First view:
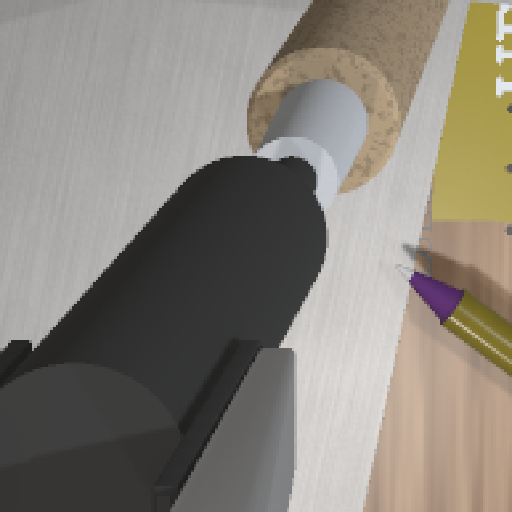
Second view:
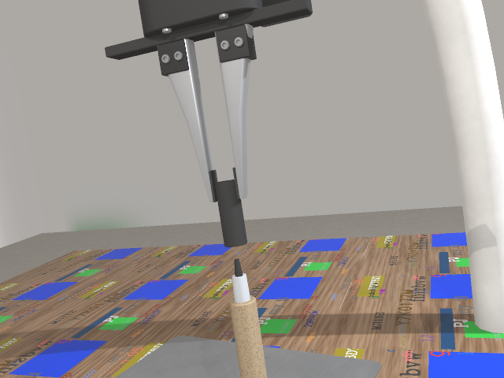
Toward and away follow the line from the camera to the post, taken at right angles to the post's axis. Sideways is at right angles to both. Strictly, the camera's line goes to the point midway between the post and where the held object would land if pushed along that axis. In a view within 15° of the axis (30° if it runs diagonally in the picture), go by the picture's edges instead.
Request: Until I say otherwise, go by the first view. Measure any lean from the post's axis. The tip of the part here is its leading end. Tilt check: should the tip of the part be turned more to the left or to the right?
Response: left
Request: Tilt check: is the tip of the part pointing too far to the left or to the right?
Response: right
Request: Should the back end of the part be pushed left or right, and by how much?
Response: Right, 3°
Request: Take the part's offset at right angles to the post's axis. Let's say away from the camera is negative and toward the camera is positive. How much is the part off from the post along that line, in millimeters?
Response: +2.3 mm
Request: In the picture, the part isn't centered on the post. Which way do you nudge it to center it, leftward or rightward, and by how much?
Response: Rightward, 1.3 mm
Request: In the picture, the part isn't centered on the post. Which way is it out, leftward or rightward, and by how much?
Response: Leftward, 1.3 mm
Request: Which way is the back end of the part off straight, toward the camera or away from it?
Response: Toward the camera, by 2°.
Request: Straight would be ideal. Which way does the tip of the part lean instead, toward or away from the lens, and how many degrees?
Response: Away from the lens, 2°
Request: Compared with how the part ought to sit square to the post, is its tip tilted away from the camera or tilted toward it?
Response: Away from the camera
